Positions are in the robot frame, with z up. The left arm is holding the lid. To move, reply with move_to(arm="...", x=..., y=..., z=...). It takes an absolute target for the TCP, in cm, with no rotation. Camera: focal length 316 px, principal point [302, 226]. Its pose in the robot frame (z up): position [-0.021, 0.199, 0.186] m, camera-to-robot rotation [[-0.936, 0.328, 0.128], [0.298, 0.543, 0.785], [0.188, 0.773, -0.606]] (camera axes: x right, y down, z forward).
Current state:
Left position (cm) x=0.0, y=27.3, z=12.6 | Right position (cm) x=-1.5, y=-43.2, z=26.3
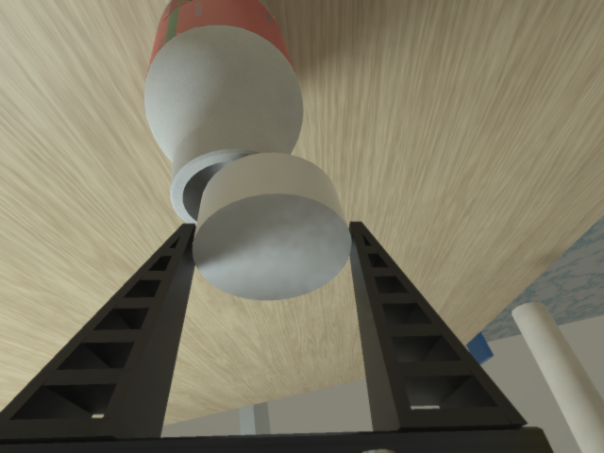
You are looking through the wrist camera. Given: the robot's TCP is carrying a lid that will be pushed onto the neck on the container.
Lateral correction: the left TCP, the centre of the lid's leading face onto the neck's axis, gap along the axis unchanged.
move_to(arm="left", x=1.0, y=26.7, z=12.6)

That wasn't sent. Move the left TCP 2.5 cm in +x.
move_to(arm="left", x=2.5, y=27.3, z=12.6)
